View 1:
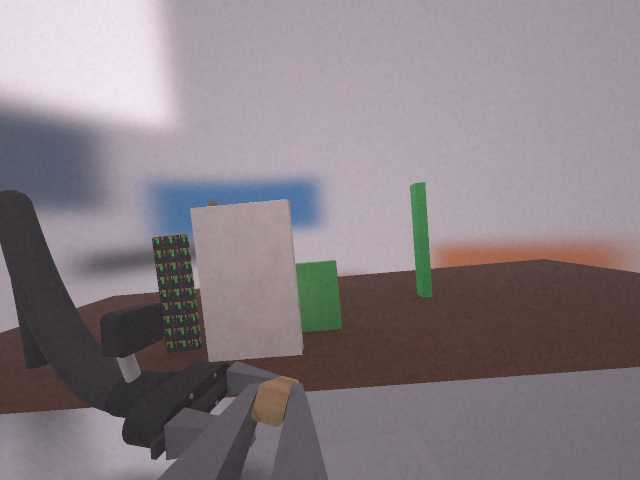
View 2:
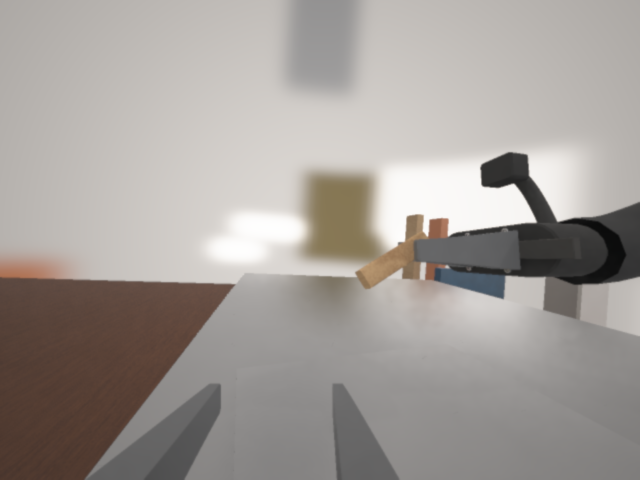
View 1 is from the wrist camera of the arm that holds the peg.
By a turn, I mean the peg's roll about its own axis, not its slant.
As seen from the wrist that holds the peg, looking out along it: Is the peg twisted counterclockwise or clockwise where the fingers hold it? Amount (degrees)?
clockwise, 12 degrees
